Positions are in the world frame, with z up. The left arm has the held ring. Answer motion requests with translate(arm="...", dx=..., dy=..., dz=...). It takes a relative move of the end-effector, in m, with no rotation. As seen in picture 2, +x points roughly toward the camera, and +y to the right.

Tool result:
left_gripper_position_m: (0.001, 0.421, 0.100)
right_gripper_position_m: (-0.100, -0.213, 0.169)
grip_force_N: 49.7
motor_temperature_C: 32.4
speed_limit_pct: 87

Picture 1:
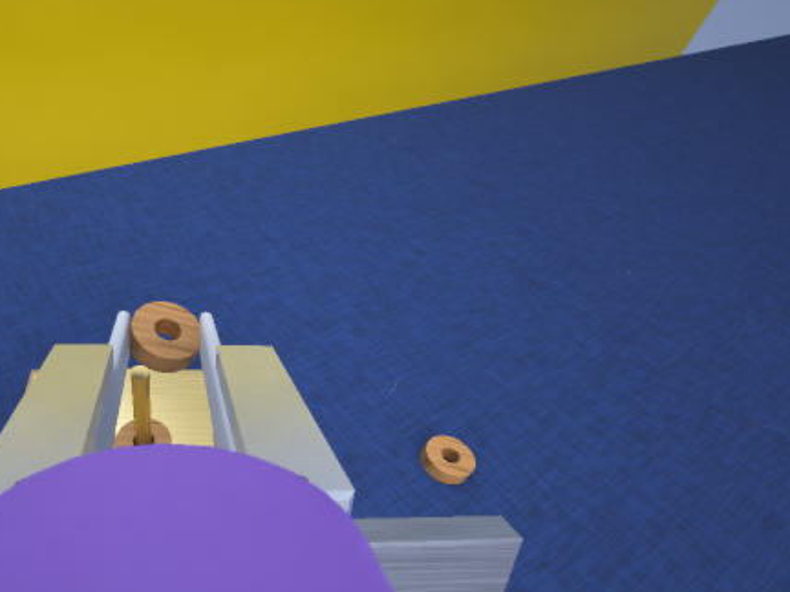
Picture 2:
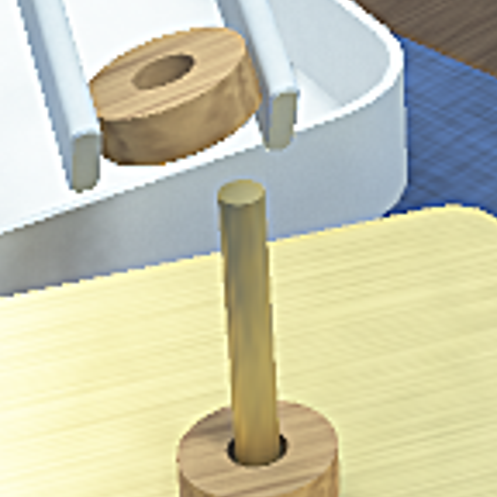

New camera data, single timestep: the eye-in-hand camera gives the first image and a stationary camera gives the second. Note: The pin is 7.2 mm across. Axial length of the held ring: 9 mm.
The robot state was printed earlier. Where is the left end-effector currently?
(0.001, 0.421, 0.100)
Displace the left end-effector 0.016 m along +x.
translate(arm="left", dx=0.016, dy=0.000, dz=0.000)
